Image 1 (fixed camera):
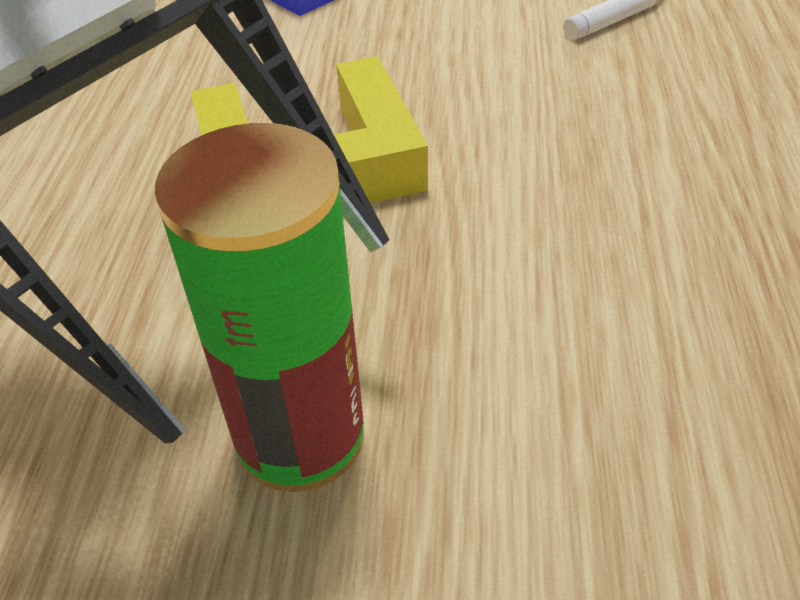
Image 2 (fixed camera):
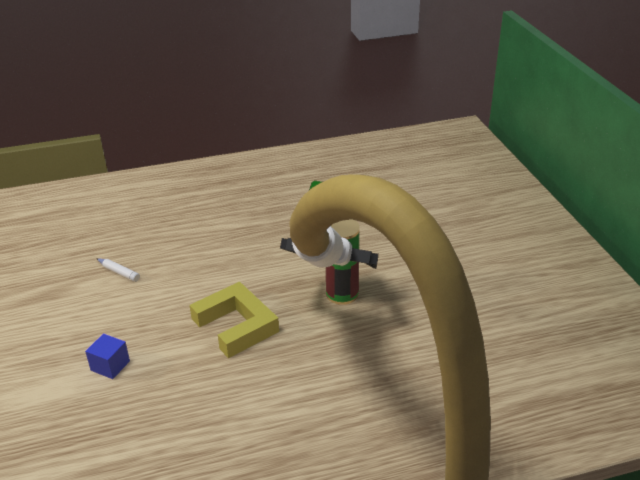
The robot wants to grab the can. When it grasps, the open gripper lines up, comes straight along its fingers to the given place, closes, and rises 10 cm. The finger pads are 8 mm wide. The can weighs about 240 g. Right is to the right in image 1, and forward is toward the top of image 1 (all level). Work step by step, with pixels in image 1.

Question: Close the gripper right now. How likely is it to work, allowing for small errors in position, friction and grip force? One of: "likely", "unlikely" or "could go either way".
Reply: Open fingertips: [182, 430] and [375, 250]
Their height above the table: 65 mm
Way in: clear.
The fingers overlap it by 46 mm from their tips.
Width at the pads: 52 mm
Once gripped, the pads press on it head-on.
Weight: about 240 g
Center of mass: [277, 327]
The pads can hold that.
Answer: likely
